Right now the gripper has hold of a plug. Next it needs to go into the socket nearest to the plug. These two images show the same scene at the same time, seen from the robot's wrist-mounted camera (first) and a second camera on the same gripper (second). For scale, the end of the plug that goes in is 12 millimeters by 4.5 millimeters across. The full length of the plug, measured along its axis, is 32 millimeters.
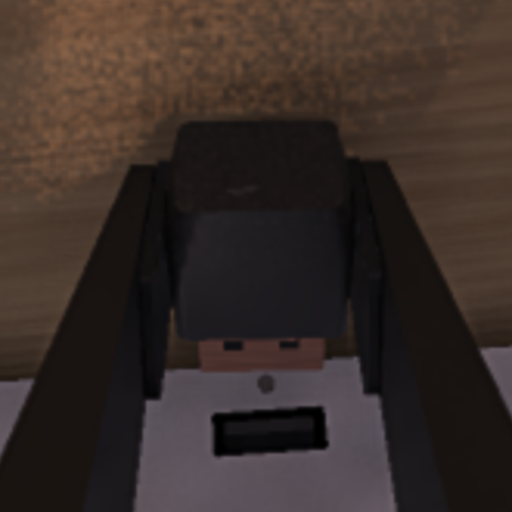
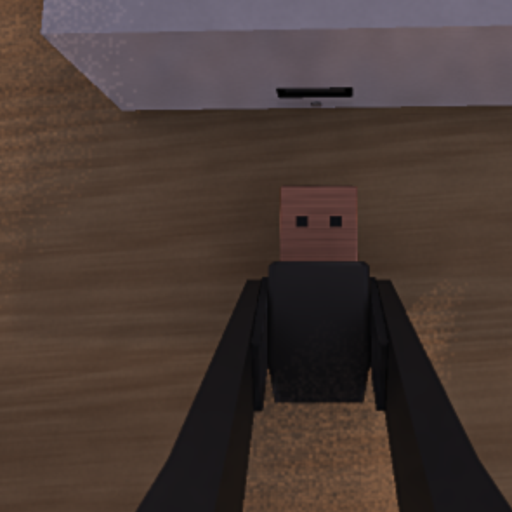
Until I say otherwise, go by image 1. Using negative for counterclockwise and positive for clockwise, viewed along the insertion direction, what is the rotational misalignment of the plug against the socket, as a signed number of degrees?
+3°
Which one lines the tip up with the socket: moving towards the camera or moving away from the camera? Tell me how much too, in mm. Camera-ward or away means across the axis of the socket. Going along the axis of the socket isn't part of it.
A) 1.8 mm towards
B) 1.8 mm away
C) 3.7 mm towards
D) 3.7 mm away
A
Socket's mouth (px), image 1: [269, 431]
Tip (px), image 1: [261, 350]
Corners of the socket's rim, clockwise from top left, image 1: [211, 413], [324, 405], [329, 449], [213, 457]
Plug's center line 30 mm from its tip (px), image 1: [258, 180]
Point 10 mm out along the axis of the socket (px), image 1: [269, 391]
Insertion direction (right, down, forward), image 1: [0.01, 0.68, 0.74]
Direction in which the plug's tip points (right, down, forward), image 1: [0.01, 0.68, 0.73]
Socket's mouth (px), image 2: [314, 92]
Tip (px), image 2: [318, 188]
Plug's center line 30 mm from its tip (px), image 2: [318, 384]
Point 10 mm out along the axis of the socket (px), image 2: [314, 152]
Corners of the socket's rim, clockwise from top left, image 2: [275, 88], [352, 87], [352, 97], [278, 98]
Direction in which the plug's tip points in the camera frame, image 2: [0.00, -0.98, 0.20]
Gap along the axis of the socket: 15.3 mm
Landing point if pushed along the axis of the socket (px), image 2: [318, 96]
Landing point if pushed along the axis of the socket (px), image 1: [262, 414]
